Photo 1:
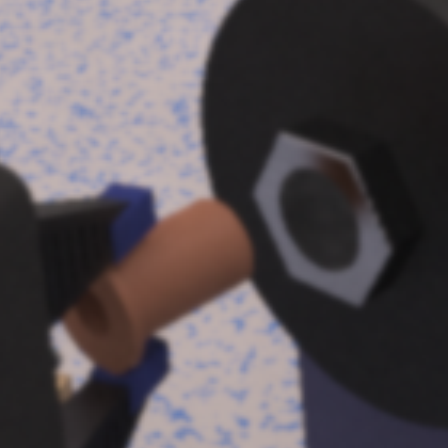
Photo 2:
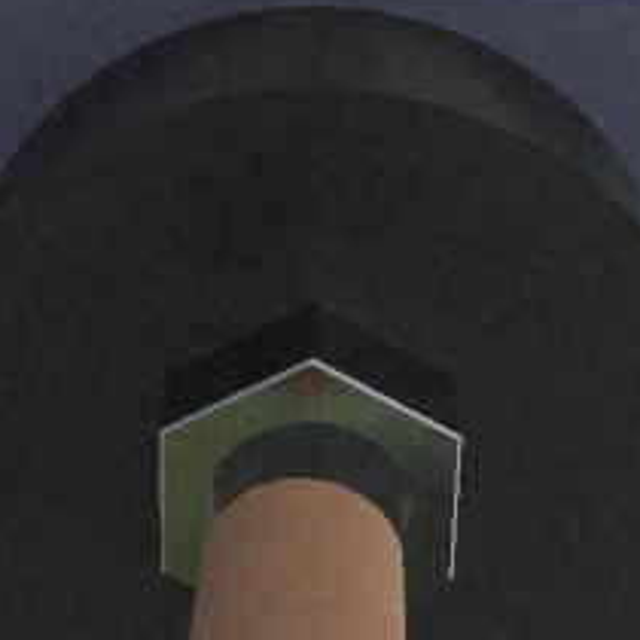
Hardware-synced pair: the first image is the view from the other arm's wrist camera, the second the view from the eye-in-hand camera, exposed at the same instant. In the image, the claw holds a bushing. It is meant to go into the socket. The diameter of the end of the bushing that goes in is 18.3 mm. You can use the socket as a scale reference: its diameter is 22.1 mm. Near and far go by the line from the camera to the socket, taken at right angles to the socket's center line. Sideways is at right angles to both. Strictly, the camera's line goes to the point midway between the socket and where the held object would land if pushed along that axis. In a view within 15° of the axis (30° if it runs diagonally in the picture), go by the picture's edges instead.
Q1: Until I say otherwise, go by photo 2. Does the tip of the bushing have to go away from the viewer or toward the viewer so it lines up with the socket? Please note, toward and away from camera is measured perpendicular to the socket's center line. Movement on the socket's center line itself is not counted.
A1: Away
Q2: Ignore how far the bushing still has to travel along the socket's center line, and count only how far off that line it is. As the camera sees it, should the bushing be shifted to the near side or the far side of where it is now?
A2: the far side
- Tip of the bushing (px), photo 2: (303, 563)
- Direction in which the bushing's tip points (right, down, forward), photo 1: [0.73, -0.37, 0.58]
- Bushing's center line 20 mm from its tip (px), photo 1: (140, 285)
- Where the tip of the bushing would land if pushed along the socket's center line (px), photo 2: (307, 433)
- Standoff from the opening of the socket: 17.2 mm
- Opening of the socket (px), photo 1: (318, 220)
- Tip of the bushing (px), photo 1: (220, 241)
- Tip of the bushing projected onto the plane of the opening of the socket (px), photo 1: (284, 207)
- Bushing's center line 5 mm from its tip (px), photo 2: (300, 607)
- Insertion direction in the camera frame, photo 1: [0.71, -0.36, 0.60]
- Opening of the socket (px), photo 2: (309, 508)
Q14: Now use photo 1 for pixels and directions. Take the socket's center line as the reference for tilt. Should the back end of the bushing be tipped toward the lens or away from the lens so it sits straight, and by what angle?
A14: Toward the lens, 2°
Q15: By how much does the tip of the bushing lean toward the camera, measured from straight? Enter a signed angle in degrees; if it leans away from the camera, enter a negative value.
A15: 2°
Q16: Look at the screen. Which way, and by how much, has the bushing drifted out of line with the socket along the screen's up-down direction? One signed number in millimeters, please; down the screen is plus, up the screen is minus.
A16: -5.4 mm
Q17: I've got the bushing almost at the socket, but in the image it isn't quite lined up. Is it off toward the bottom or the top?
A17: top
